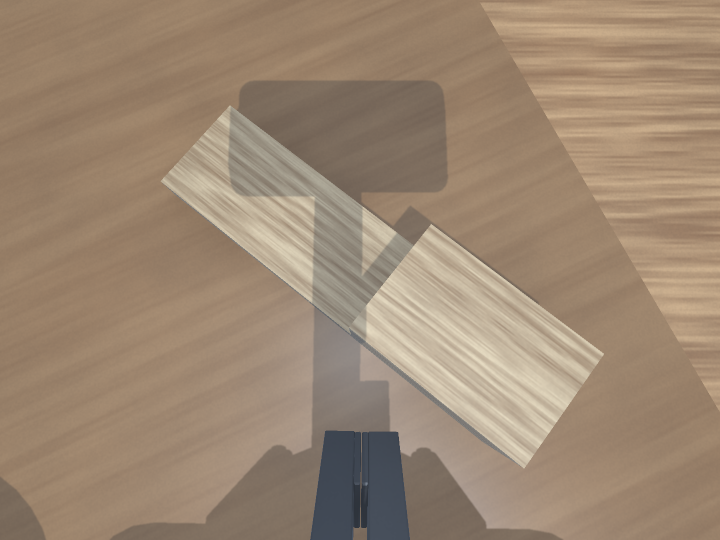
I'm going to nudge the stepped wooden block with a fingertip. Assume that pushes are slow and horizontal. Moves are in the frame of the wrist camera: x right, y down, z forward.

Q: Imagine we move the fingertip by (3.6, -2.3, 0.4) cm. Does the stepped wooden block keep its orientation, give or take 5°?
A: No
